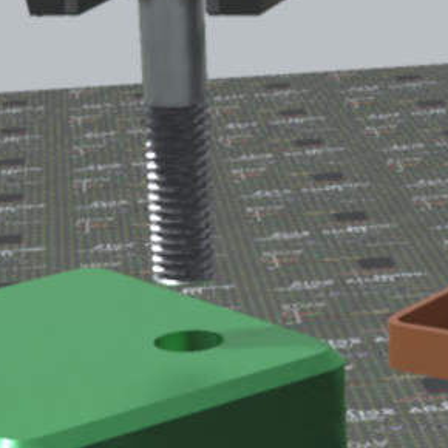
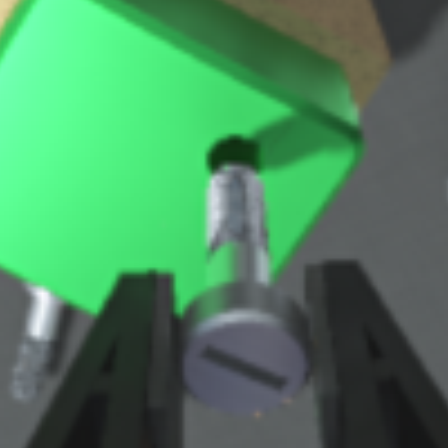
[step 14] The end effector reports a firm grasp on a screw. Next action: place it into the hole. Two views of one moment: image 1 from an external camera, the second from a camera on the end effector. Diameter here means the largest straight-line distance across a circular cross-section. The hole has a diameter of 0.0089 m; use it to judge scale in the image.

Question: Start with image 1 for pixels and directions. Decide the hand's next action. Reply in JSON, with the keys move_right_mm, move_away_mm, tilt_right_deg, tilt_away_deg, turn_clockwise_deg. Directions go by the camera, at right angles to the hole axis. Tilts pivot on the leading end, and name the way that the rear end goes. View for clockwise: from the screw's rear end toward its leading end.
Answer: {"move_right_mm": 0.1, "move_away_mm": 0.3, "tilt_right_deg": 0, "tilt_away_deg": 0, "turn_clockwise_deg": 0}
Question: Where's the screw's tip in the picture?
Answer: [184, 278]
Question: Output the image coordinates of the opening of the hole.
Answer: [189, 341]
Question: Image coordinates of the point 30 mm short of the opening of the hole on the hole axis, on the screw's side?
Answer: [176, 101]
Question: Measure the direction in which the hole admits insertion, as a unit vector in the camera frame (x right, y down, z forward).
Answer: [0.06, 0.94, 0.33]
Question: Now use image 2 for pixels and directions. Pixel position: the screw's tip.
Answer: [236, 187]
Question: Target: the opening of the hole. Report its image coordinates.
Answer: [235, 160]
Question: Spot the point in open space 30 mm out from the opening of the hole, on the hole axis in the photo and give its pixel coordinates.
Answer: [239, 262]
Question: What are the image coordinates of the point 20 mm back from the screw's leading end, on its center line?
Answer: [239, 258]
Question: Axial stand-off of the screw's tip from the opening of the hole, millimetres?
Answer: 8.2 mm
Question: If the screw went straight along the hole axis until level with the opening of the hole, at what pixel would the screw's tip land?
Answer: [235, 162]
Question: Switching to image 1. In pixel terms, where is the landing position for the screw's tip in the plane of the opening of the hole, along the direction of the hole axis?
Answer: [188, 341]
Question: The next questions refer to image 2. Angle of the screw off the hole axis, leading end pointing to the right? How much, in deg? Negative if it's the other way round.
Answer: 0
